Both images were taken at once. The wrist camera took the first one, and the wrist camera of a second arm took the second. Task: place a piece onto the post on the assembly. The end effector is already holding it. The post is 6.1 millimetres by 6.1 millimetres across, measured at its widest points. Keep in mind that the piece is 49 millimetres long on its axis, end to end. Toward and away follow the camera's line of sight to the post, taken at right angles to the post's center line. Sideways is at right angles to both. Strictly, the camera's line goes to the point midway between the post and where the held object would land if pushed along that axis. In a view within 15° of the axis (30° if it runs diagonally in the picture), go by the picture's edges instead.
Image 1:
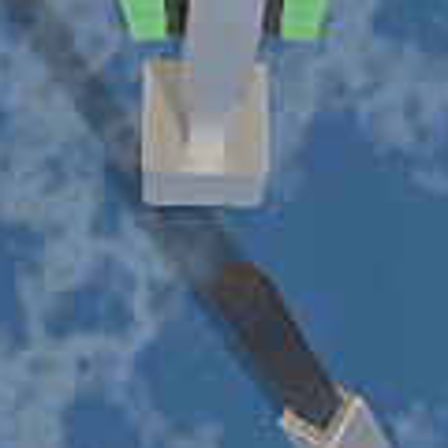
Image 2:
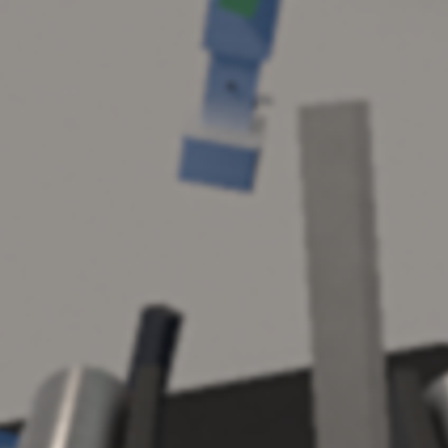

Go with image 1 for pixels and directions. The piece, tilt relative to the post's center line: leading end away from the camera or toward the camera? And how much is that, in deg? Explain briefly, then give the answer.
Leading end at (201, 151)
30 mm back along its center line: (216, 32)
If it were straight, that would be at (127, 25)
The difference has a component of 44.2 px toward the camera
At about 7.74 px/mm, that's 44.2 / 7.74 = 5.7 mm
Its rear end leans asin(5.7 / 30) = 11° that way, so its leading end points away from the camera
Answer: Away, 11 degrees
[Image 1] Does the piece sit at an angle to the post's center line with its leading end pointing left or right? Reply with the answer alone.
Left
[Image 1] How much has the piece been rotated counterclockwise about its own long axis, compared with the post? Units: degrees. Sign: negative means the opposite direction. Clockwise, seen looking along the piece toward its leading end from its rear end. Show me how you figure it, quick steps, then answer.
Across its leading end, its midline runs from (141, 150) to (261, 152)
Matched to the post, that would run from (151, 121) to (252, 181)
So it's rolled about 33° counterclockwise
Answer: 33
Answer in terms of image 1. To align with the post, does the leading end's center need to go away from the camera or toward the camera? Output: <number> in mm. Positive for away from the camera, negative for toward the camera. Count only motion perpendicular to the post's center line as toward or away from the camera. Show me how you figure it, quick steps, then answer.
Image 1: leading end at (201, 151), post at (237, 283)
Image 2: leading end at (218, 168), post at (163, 310)
Let g be the gap along the axis, d the offset away from image 1's camera, and s the offset to the right in image 1
s ≈ 5.1 mm
In image 1 it looks 15.8 mm out along the axis: 0.44 g + 0.9 d - 0.02 s = 15.8
In image 2 it looks 28.4 mm out along the axis: 0.95 g + 0.14 d - 0.28 s = 28.4
Solving: g = 31.0 mm, d = 2.5 mm
Answer: -2.5
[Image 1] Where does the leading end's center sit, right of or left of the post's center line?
Right
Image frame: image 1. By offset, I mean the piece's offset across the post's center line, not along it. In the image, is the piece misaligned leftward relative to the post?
No
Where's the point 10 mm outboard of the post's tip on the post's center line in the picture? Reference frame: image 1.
(219, 255)
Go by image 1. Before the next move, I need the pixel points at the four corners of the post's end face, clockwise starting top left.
(230, 255), (267, 273), (244, 311), (207, 292)
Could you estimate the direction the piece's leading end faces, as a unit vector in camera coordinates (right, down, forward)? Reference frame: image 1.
[-0.07, 0.44, 0.90]
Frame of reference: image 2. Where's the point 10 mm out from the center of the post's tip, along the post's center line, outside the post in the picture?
(174, 262)
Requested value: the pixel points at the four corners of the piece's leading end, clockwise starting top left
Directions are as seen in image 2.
(186, 143), (260, 157), (251, 195), (174, 180)
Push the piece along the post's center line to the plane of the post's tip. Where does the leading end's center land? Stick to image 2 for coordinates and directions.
(184, 320)
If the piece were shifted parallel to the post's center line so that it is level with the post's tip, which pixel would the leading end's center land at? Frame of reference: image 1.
(259, 250)
